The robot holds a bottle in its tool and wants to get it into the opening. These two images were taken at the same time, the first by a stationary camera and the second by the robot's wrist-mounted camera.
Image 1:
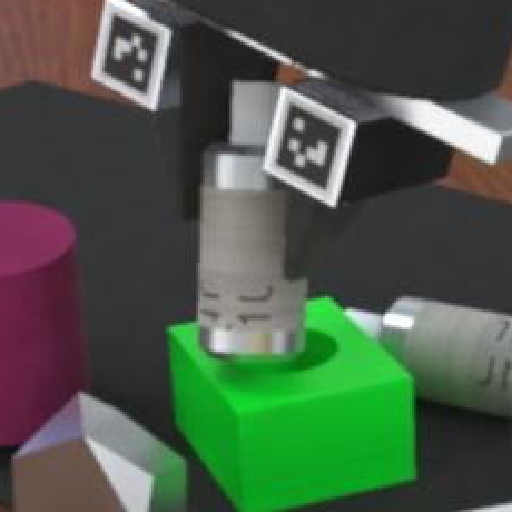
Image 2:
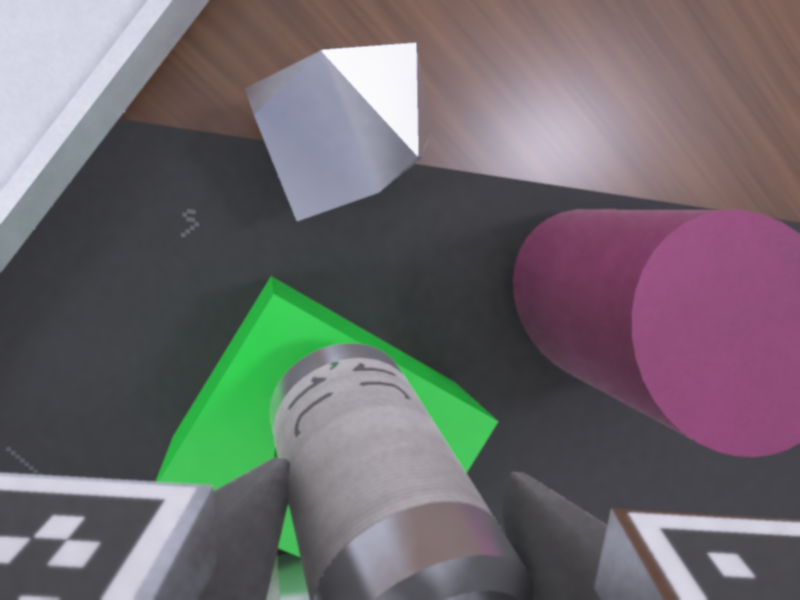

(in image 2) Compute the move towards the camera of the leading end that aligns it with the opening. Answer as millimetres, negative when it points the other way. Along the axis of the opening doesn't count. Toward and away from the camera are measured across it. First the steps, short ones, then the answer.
Image 2: leading end at (336, 396), opening at (344, 457)
Image 1: leading end at (251, 356), opening at (282, 349)
Let g be the gap along the axis, d the offset away from image 2's camera, and s the offset to the right in image 2
s ≈ 2.1 mm
In image 2 it looks -9.1 mm out along the axis: 0.45 g + 0.89 d - 0.02 s = -9.1
In image 1 it looks -1.1 mm out along the axis: 0.91 g + 0.39 d + 0.15 s = -1.1
Solving: g = 3.6 mm, d = -12.0 mm
So: -12.0
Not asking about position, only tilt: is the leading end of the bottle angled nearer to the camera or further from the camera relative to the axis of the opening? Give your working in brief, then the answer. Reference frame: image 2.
Leading end at (336, 396)
30 mm back along its center line: (401, 550)
If it were straight, that would be at (374, 490)
The difference has a component of 73.4 px further from the camera
At about 8.21 px/mm, that's 73.4 / 8.21 = 8.9 mm
Its tail end leans asin(8.9 / 30) = 17° that way, so its leading end points nearer to the camera
So: nearer
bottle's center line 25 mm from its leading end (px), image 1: (255, 231)
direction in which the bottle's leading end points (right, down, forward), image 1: [-0.04, 0.99, 0.12]
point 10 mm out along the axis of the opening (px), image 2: (354, 486)
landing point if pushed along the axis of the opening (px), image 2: (334, 389)
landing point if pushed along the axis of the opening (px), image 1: (252, 372)
